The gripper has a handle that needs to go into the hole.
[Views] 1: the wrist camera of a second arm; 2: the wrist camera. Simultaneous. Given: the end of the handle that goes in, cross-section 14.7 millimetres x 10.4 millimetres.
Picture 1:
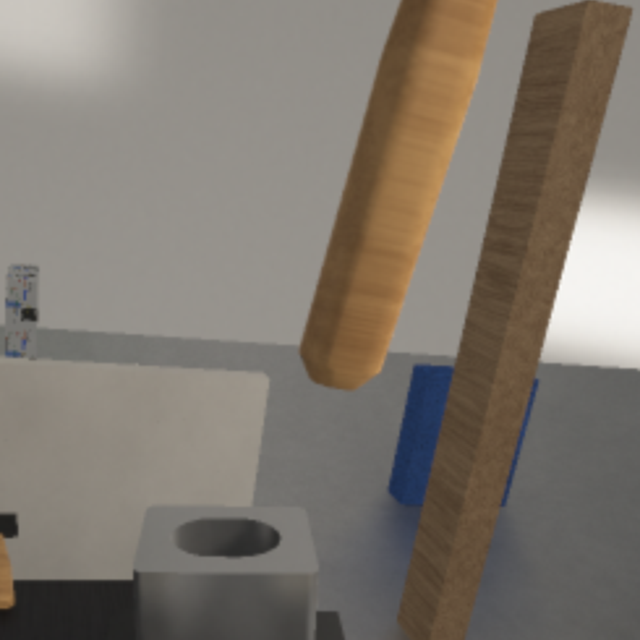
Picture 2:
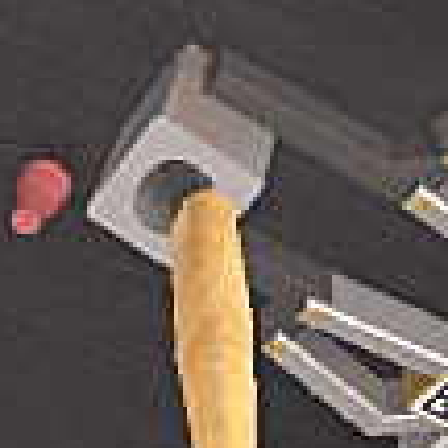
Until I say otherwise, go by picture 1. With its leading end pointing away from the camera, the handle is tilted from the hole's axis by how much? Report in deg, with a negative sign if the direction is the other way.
4
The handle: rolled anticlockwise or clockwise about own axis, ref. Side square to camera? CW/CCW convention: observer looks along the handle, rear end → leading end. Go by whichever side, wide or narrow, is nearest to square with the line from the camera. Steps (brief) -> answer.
Across its leading end, its midline runs from (309,378) to (356,385)
Square to the camera, that would run from (308,375) to (357,389)
So it's rolled about 22° anticlockwise
Answer: Anticlockwise
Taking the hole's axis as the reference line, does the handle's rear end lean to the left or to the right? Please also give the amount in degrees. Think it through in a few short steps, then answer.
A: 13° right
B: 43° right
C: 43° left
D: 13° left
Leading end at (333,382)
50 mm back along its center line: (429,65)
If it were straight, that would be at (352,58)
The difference has a component of 75.8 px to the right
At about 6.86 px/mm, that's 75.8 / 6.86 = 11.0 mm
Its rear end leans asin(11.0 / 50) = 13° that way, so its leading end points to the left
Answer: A
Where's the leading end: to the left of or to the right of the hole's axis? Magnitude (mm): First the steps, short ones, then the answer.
Leading end at (333,382), hole at (225,536)
Gap along the axis ≈ 30.4 mm
Pushed straight in, it lands at (323,539)
Its miss has a component of 97.9 px to the right
Scale that way ≈ 5.34 px/mm
Offset = 97.9 / 5.34 = 18.3 mm
Answer: 18.3 mm right
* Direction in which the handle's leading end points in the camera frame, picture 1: [-0.22, 0.88, 0.43]
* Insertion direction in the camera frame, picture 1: [0.00, 0.93, 0.36]
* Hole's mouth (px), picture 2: (173,199)
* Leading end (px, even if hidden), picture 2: (201,216)
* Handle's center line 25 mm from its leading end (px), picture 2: (207,273)
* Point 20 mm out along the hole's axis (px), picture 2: (157,247)
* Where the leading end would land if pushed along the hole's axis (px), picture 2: (222,144)
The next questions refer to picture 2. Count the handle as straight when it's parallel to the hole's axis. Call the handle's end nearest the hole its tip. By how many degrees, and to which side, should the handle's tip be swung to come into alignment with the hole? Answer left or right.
8 degrees, right
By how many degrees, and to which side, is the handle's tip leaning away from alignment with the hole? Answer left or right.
8 degrees, left
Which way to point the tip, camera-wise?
Toward the camera.
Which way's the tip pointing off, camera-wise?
Away from the camera.
